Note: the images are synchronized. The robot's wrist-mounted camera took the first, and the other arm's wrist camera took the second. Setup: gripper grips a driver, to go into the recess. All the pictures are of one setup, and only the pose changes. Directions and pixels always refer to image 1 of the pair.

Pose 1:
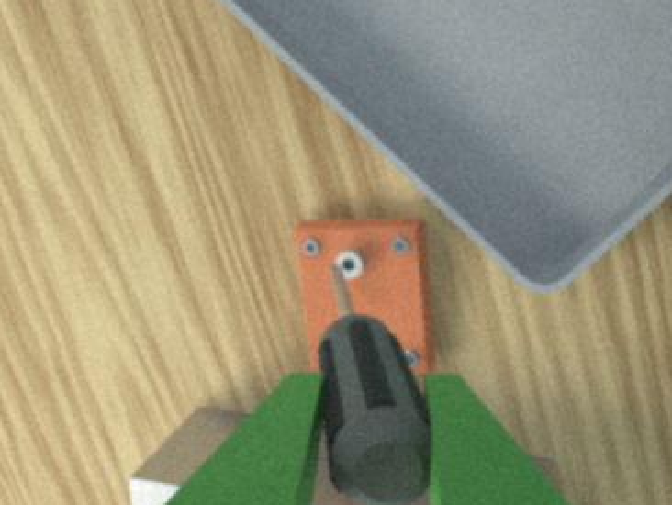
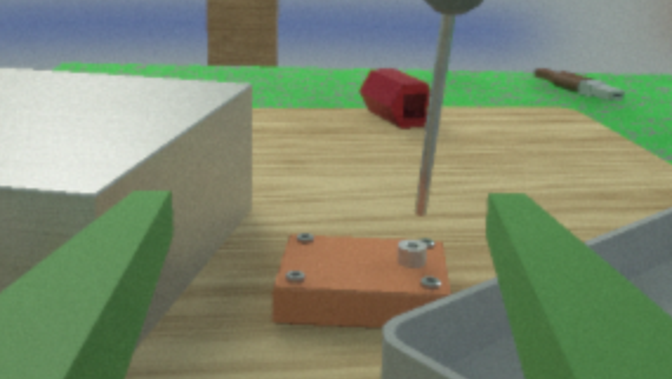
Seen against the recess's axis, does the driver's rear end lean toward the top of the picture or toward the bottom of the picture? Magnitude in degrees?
Up, 5 degrees
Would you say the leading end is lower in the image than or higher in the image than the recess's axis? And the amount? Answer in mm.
Higher, 1.8 mm
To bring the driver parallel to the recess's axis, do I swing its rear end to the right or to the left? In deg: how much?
Left, 21 degrees
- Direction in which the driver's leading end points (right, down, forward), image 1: [-0.13, -0.24, 0.96]
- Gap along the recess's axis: 9.4 mm

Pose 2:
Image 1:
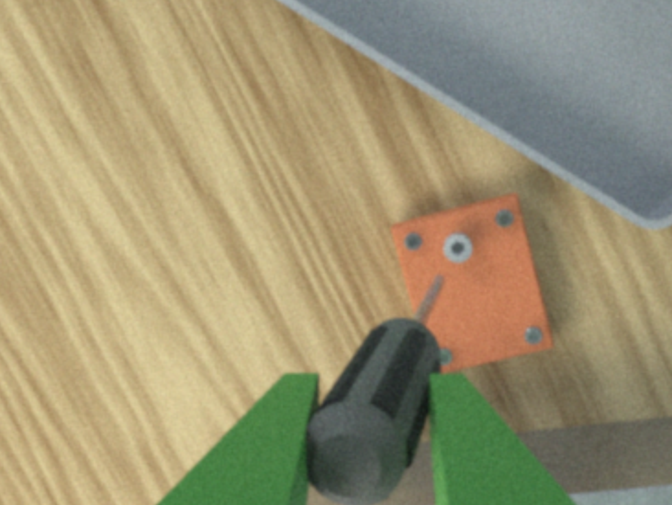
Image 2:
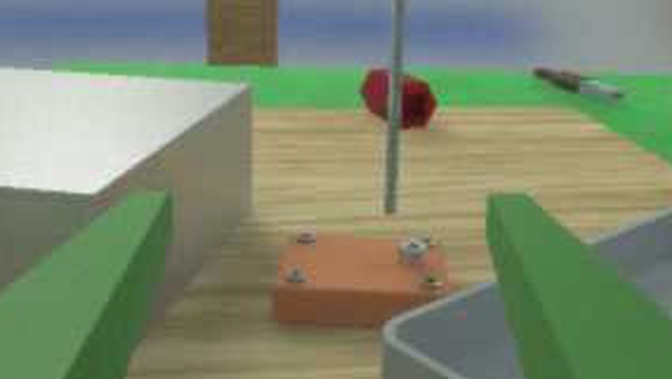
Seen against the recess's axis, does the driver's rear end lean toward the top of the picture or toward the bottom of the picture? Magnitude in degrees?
Down, 1 degree
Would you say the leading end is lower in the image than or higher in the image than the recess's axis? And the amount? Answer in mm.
Lower, 8.1 mm
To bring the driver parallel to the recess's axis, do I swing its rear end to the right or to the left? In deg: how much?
Right, 5 degrees
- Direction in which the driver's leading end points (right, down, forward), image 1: [0.16, -0.21, 0.96]
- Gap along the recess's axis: 6.6 mm
